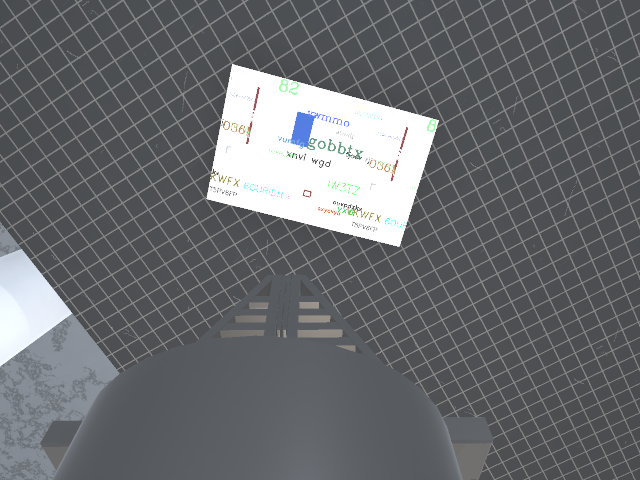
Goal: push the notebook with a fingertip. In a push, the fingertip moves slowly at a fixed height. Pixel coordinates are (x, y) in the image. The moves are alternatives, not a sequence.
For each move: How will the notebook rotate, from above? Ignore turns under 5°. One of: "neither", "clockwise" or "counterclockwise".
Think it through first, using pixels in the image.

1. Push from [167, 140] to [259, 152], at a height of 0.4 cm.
Center of mass: [320, 159]
The line of the push goes through the center of mass.
That leaves almost no lever to turn it.
Answer: neither

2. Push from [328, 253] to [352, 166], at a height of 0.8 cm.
Center of mass: [320, 159]
Looking along the push, its line passes 2.5 cm right of the center of mass.
Pushing on the right turns it counterclockwise.
Answer: counterclockwise
